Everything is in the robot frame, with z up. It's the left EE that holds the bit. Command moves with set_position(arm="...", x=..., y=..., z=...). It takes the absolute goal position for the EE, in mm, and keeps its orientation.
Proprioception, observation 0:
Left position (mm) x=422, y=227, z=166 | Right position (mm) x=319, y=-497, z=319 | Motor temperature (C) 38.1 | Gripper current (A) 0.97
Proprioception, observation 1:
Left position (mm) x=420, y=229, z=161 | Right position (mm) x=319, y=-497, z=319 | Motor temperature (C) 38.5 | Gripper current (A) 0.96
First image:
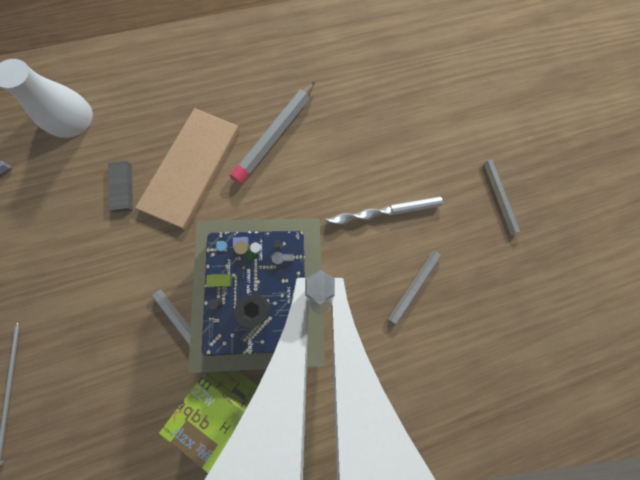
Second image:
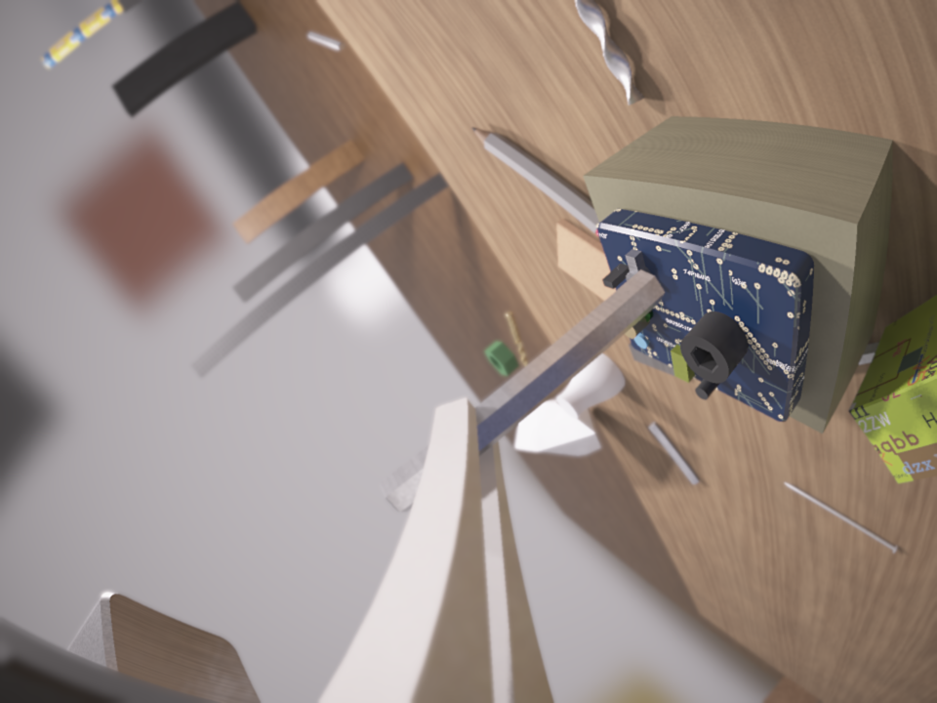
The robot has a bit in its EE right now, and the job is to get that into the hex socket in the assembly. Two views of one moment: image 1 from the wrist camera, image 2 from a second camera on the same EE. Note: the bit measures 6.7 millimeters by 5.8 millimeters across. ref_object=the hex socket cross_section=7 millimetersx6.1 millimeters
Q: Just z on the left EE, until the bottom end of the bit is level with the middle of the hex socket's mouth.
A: set_position(arm="left", x=420, y=229, z=150)
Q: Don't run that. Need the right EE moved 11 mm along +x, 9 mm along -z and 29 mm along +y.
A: set_position(arm="right", x=330, y=-468, z=310)
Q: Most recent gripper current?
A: 0.96 A
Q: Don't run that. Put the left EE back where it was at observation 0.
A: set_position(arm="left", x=422, y=227, z=166)
